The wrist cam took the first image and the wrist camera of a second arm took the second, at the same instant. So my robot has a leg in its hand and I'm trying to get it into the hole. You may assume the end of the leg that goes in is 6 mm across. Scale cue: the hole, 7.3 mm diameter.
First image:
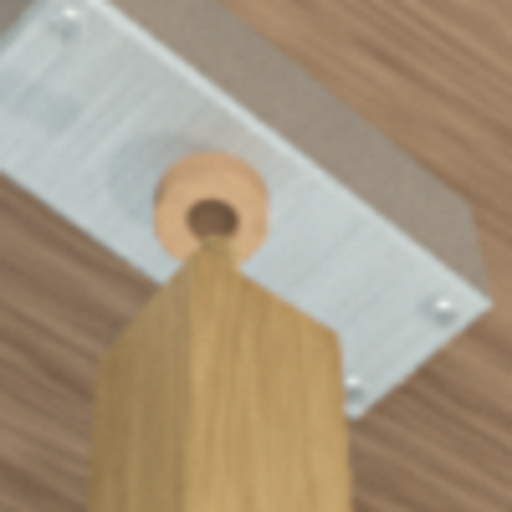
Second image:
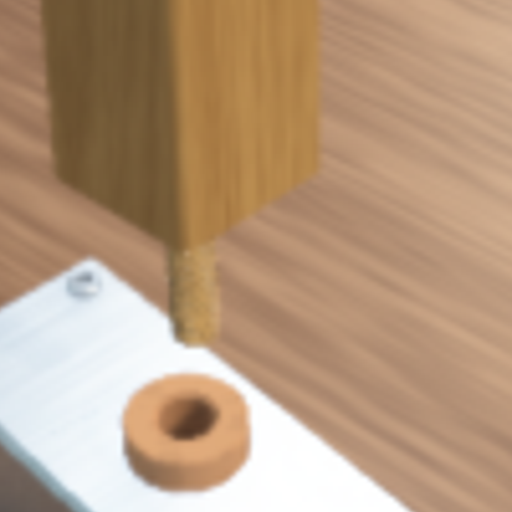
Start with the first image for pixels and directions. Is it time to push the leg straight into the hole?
No. Swing the leg's back end 3° farther from the camera, pivoting on its tip. Shift the leg 1.1 mm left and 2.9 mm farther from the camera. Then push it straight in.
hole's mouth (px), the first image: [211, 223]
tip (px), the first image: [219, 253]
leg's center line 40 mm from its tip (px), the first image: [217, 437]
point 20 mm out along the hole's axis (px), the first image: [209, 308]
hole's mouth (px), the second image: [186, 415]
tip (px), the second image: [194, 333]
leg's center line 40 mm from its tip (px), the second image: [181, 41]
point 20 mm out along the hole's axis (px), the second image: [177, 297]
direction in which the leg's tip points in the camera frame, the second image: [0.03, 0.71, 0.70]
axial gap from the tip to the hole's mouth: 11.6 mm
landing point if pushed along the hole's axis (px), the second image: [198, 400]
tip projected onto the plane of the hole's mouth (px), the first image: [219, 206]
